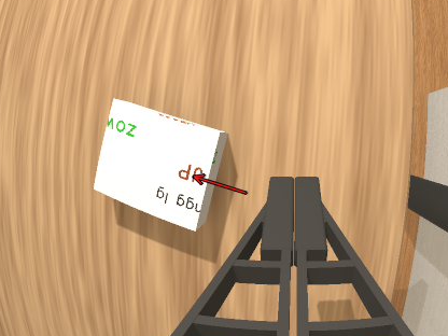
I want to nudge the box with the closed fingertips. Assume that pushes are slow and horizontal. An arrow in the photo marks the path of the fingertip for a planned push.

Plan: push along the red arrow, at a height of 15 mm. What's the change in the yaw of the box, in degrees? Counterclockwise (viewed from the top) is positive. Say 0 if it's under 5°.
0

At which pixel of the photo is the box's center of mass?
(157, 162)

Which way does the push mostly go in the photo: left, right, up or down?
left

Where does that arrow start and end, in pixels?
From (245, 192) to (194, 176)
